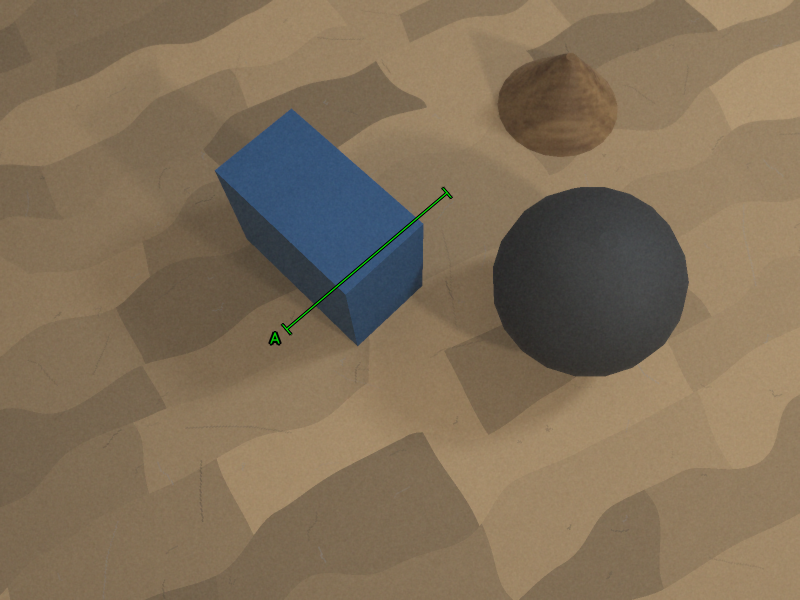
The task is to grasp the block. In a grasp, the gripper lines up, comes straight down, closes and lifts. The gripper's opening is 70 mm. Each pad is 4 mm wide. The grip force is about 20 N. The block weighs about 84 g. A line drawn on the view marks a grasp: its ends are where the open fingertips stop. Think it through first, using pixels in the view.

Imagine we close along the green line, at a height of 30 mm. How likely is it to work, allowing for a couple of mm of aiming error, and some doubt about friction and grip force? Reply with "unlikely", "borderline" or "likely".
Open fingertips: (286, 329) and (447, 192)
Way in: clear.
The fingers overlap it by 18 mm from their tips.
Width at the pads: 32 mm
Once gripped, the pads press on it head-on.
Weight: about 84 g
Center of mass: (325, 232), 20 mm horizontally from the middle of where it's gripped
The pads can hold that.
Answer: likely
